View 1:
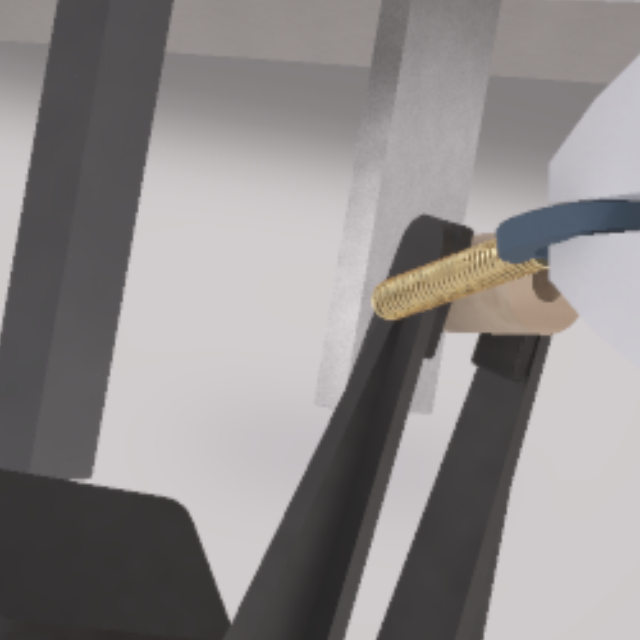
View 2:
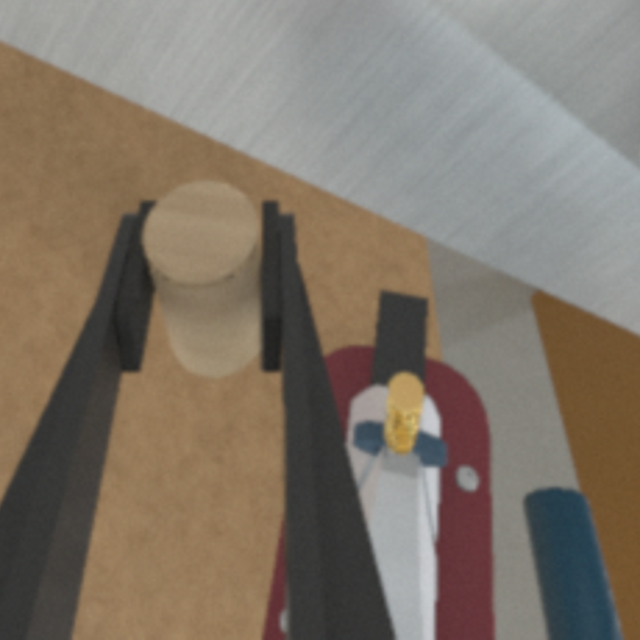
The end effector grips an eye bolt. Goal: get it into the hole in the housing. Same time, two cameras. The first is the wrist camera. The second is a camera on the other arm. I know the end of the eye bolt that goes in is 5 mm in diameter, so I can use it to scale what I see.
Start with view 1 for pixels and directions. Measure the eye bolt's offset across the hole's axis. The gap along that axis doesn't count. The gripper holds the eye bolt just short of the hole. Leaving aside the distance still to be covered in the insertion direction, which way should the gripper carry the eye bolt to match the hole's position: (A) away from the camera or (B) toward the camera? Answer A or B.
A
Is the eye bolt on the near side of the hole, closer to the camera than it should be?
Yes
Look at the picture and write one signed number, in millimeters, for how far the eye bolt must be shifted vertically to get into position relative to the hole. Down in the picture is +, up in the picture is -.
-2 mm
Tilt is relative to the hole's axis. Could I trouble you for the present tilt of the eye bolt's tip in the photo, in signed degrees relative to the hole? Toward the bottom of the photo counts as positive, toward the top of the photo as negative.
+11°
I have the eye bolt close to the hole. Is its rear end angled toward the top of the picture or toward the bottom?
Top
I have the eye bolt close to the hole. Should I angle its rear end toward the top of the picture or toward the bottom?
Bottom
